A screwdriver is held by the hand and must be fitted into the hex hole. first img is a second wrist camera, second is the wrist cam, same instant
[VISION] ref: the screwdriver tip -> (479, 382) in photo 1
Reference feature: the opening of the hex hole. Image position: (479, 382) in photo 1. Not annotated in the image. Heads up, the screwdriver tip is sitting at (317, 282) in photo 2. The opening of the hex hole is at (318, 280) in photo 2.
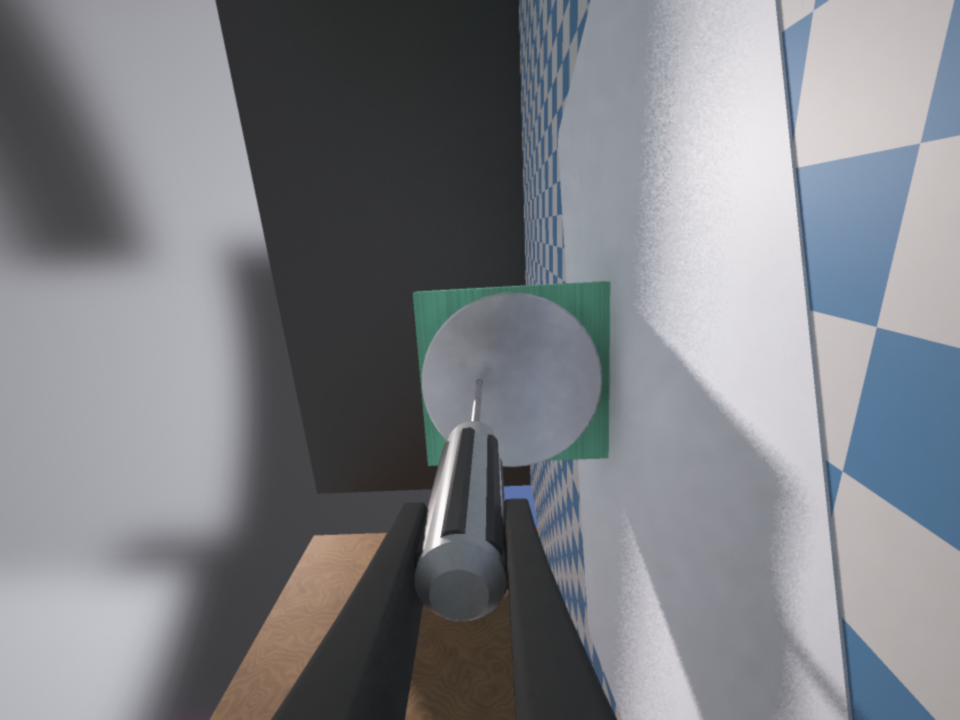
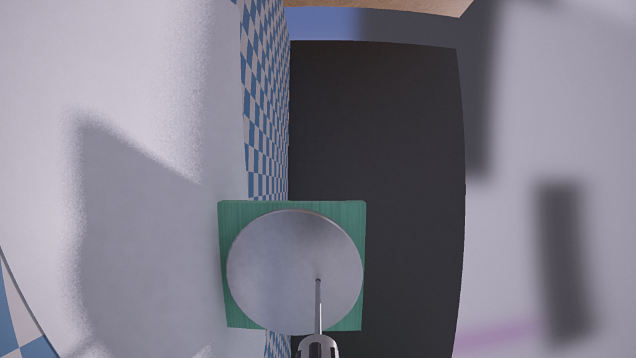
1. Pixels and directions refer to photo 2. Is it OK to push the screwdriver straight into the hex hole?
Yes. It's lined up and straight, so guide it straight in.
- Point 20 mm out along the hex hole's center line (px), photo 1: (478, 394)
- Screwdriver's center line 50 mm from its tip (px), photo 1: (475, 419)
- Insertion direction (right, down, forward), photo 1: [0.02, -0.21, 0.98]
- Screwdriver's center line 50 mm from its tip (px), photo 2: (317, 322)
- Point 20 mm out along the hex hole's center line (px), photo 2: (318, 294)
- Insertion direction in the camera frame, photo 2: [0.00, -0.07, 1.00]
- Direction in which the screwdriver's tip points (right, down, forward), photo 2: [0.00, -0.07, 1.00]
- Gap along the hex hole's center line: 1.3 mm
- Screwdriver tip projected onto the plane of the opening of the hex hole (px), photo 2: (317, 281)
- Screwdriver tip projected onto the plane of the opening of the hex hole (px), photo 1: (479, 381)
